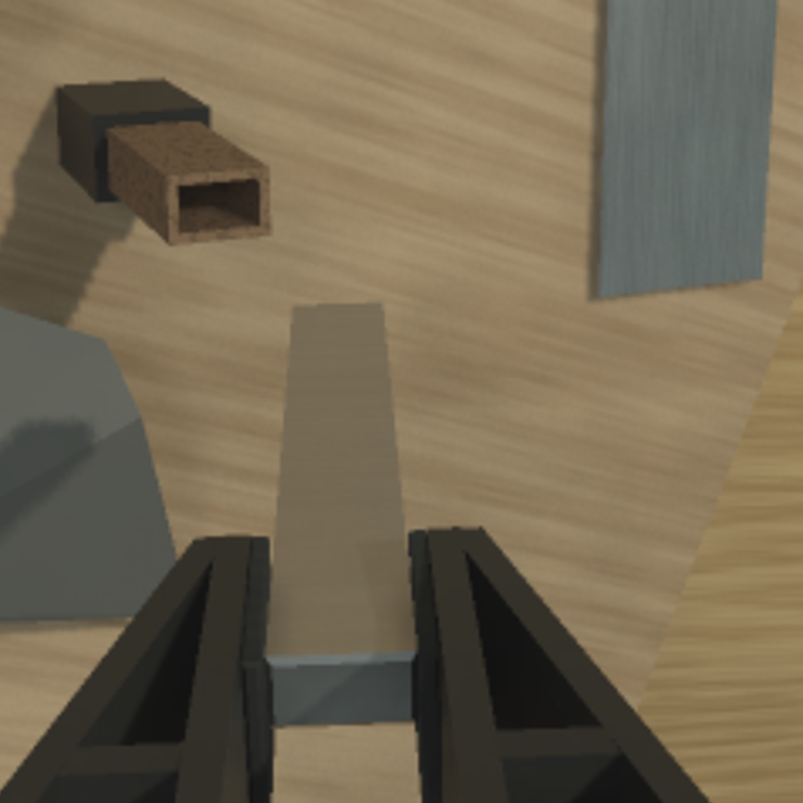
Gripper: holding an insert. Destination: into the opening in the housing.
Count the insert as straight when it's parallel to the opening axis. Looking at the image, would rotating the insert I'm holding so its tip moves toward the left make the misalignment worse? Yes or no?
No

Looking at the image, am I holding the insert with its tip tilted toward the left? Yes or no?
No

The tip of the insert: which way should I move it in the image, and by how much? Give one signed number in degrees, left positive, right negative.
20°

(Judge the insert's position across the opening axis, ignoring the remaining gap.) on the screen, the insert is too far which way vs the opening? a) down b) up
a

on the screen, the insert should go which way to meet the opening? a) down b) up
b

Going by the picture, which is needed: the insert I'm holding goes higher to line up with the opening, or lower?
higher
